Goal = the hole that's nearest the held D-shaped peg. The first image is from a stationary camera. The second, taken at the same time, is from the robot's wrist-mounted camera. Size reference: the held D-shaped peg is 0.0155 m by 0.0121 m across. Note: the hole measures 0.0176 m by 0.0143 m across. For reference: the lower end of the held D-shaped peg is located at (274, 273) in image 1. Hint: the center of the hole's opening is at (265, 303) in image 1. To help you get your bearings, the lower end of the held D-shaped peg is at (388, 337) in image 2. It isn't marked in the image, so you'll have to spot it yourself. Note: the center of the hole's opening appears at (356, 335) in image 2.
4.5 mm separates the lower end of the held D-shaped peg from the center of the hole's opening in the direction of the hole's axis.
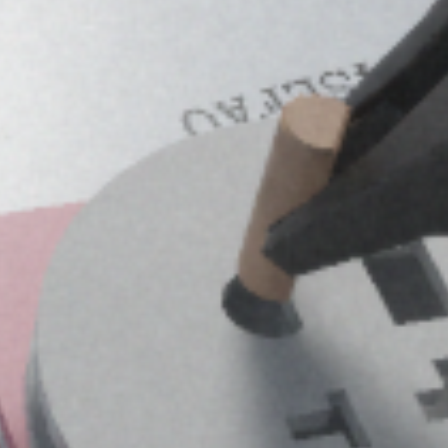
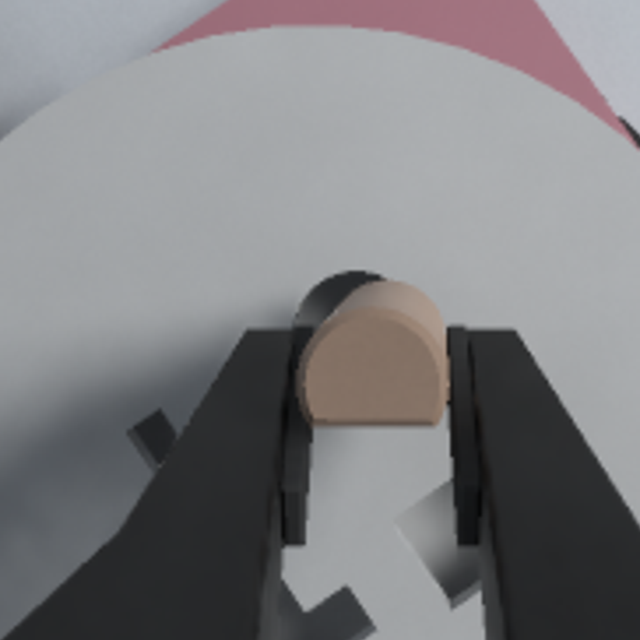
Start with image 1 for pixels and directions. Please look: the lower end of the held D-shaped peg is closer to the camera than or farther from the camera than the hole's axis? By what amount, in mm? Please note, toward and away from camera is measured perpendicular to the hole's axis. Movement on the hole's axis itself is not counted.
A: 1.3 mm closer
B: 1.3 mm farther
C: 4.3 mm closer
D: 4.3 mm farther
D
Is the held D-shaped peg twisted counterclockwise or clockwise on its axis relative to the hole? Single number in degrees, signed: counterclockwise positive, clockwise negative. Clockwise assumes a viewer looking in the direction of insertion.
-35
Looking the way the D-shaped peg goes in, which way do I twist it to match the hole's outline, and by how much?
Counterclockwise, 35°
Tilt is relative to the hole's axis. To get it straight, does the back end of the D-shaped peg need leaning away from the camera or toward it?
Away from the camera
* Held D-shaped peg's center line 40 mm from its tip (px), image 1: (315, 141)
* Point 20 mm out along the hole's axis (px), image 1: (284, 237)
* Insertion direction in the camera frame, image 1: [-0.05, 0.72, 0.69]
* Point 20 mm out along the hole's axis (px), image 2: (352, 348)
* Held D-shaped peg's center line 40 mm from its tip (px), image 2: (374, 377)
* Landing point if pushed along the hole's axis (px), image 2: (388, 334)
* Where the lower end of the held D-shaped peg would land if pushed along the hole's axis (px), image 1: (270, 288)
